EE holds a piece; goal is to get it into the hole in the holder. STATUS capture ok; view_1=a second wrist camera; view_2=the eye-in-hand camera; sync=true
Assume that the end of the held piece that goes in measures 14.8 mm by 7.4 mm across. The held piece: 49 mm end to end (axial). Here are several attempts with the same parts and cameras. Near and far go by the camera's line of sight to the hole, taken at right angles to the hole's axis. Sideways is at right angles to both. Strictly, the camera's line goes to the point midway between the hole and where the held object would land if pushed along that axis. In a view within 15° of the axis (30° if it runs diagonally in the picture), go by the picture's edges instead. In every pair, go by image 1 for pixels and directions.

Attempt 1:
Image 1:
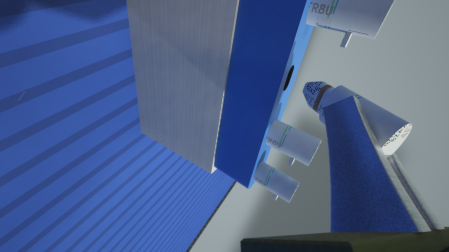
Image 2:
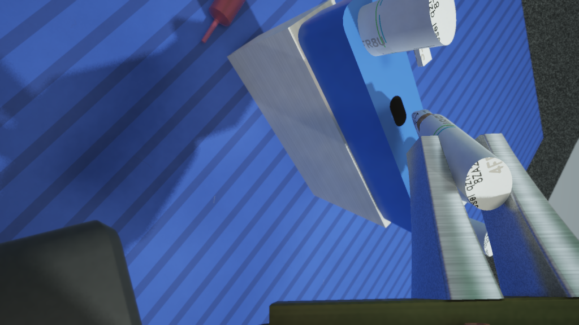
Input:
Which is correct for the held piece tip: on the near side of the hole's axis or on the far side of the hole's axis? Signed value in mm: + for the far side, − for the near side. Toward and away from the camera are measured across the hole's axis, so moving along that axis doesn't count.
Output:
-2
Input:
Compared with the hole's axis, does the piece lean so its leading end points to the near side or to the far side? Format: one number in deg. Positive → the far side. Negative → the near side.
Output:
31
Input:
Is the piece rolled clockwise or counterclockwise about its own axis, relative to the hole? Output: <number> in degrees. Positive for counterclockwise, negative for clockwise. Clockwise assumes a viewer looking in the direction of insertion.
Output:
2

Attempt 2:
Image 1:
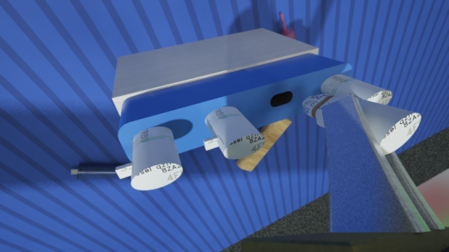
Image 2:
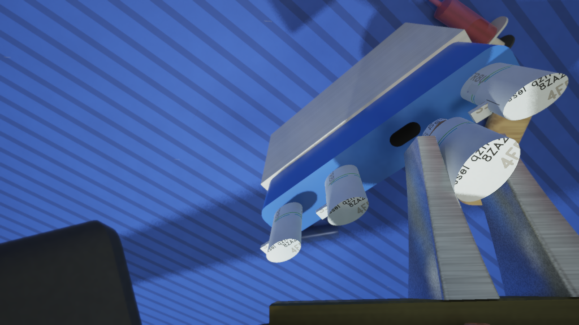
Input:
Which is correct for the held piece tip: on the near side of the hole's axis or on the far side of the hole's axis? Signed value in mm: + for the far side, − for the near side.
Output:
6
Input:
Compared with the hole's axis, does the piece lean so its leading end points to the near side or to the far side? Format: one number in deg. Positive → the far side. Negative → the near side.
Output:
6
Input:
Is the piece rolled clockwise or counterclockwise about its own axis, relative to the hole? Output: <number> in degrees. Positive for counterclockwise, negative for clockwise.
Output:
24
